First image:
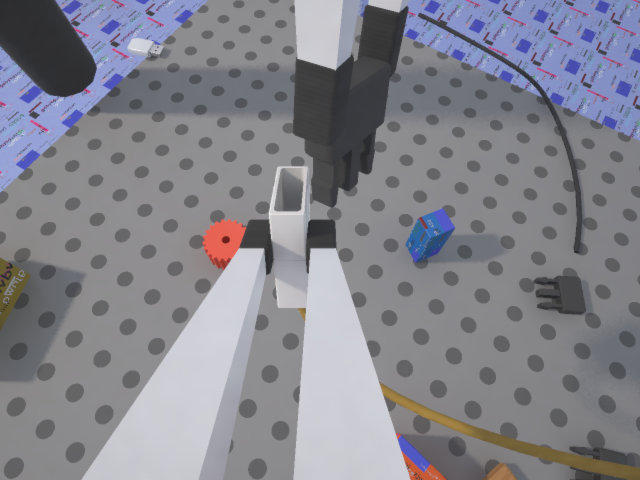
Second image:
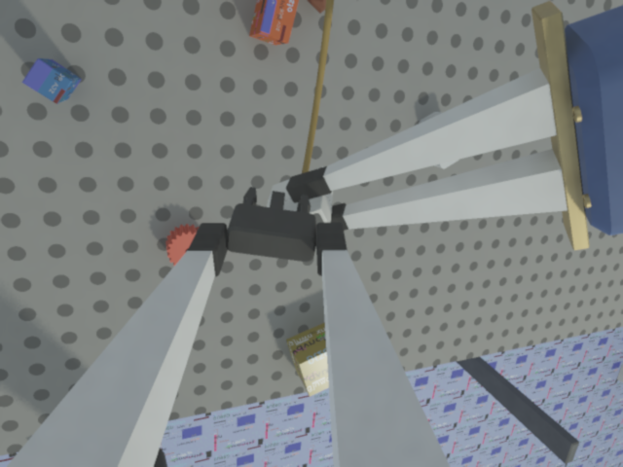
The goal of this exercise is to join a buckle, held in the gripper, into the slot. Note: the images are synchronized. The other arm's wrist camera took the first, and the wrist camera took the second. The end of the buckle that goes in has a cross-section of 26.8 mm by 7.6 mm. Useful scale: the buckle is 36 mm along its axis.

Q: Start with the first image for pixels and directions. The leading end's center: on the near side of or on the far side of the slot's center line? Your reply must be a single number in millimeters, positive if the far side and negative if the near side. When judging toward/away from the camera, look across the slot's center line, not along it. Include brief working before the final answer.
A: The first image: leading end at x=343, y=184, slot at x=290, y=187
The second image: leading end at x=277, y=199, slot at x=294, y=229
Let g be the gap along the axis, d the offset away from the first image's camera, and s the offset to the right in the first image
s ≈ 17.2 mm
In the first image it looks 0.2 mm out along the axis: 0.86 g + 0.51 d - 0.04 s = 0.2
In the second image it looks -9.0 mm across the axis (right is positive): -0.8 d - 0.6 s = -9.0
Solving: g = 2.0 mm, d = -1.6 mm
So: -1.6

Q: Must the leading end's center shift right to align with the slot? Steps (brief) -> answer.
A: Leading end at x=343, y=184, slot at x=290, y=187
Gap along the axis ≈ 1.9 mm
Pushed straight in, it lands at x=342, y=189
Its miss has a component of 52.7 px right
Scale that way ≈ 3.06 px/mm
Offset = 52.7 / 3.06 = 17.2 mm
So: No

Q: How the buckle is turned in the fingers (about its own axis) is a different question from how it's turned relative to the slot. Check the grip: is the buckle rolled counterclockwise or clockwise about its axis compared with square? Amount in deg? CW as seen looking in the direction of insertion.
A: Clockwise, 9°

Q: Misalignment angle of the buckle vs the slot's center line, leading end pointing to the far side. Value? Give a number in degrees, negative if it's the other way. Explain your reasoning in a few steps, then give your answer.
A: If it were straight, the buckle would be seen about 60° from end-on
It's seen about 54° from end-on
Its back end leans 60 - 54 = 6° to the near side, so its leading end points to the far side
So: 6

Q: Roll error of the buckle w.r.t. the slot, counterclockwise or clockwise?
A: Clockwise

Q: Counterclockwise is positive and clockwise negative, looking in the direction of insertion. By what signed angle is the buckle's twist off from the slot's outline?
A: -34°

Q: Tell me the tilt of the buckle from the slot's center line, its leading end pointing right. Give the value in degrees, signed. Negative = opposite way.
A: -2

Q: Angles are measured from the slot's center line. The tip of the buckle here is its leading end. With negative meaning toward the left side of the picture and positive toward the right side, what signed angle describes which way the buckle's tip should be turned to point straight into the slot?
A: +2°

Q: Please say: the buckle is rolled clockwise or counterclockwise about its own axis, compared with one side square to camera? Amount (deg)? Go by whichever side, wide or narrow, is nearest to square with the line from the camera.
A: Clockwise, 30°
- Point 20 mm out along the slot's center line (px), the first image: x=286, y=130
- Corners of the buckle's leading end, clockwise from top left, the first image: x=311, y=199, x=352, y=163, x=371, y=171, x=332, y=208
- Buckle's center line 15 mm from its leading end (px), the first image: x=345, y=143
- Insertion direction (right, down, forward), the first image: [0.00, 0.80, 0.61]
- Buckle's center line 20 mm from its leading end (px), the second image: x=274, y=223
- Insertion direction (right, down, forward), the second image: [0.06, -0.57, 0.82]
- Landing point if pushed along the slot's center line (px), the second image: x=278, y=196
